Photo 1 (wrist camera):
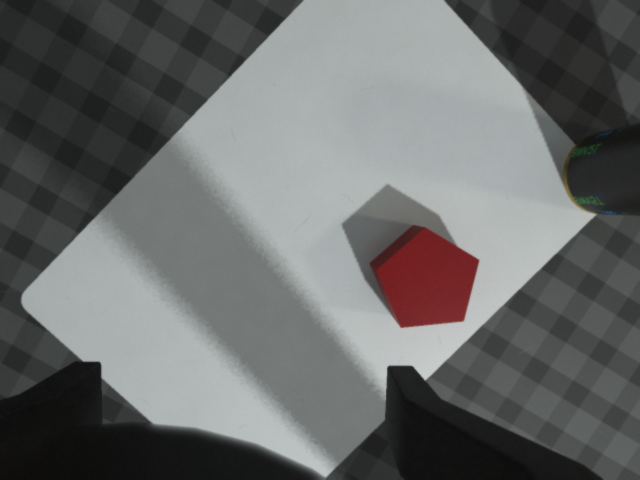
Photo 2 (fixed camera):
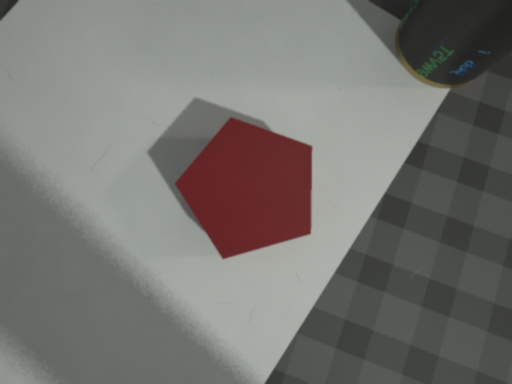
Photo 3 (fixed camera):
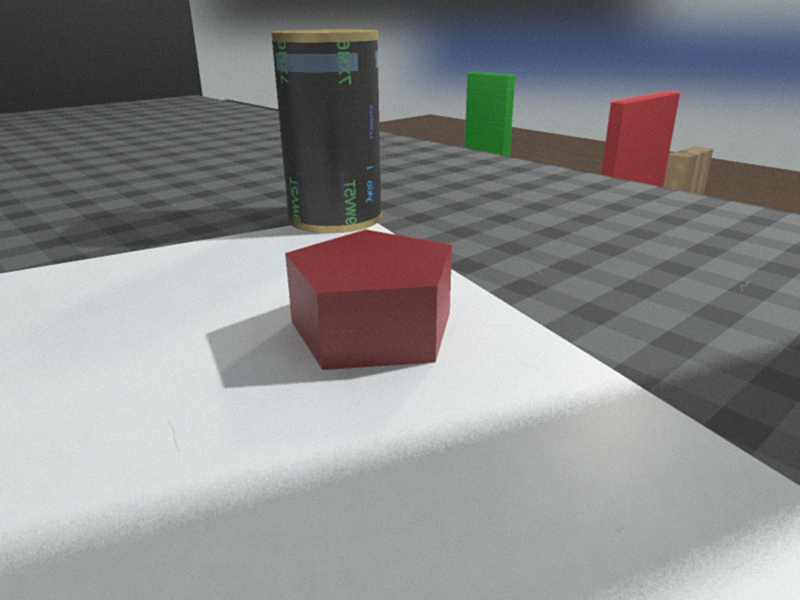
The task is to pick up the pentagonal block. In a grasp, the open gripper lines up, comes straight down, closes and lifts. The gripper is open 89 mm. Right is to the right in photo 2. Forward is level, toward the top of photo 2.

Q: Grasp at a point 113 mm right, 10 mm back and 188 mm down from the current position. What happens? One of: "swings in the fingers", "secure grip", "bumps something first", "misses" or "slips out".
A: secure grip
